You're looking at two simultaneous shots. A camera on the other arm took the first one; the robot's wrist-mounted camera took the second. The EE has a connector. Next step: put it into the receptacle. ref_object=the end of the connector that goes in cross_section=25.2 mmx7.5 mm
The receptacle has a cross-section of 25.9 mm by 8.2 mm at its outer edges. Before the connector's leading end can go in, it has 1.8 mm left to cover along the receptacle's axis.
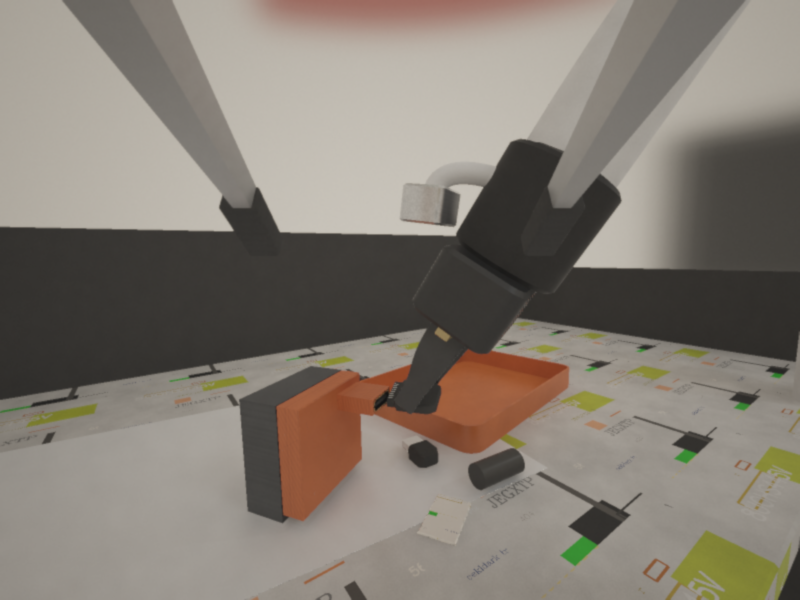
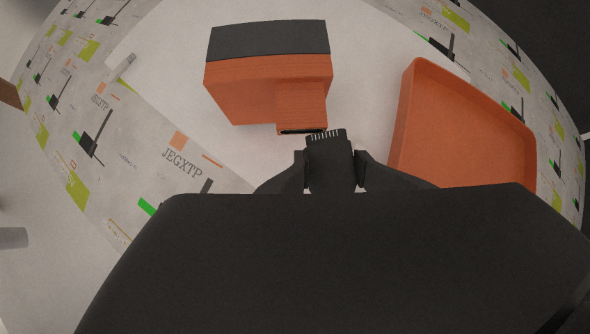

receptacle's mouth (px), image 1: (381, 400)
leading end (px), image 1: (391, 393)
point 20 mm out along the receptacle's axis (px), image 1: (406, 404)
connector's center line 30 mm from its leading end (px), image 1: (428, 397)
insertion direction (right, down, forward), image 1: [-0.92, -0.03, 0.39]
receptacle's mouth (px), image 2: (301, 131)
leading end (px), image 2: (325, 133)
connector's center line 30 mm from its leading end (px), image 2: (332, 183)
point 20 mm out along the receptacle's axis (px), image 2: (303, 164)
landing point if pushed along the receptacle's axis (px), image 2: (325, 130)
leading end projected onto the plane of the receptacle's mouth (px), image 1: (389, 393)
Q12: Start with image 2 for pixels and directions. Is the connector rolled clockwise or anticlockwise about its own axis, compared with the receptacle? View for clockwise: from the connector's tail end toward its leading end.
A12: anticlockwise
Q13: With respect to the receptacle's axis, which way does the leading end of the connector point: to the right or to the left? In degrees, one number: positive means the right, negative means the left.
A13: -3.9
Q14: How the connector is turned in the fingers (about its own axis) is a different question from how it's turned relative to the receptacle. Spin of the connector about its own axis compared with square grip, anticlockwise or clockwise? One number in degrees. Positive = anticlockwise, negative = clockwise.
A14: 22.3
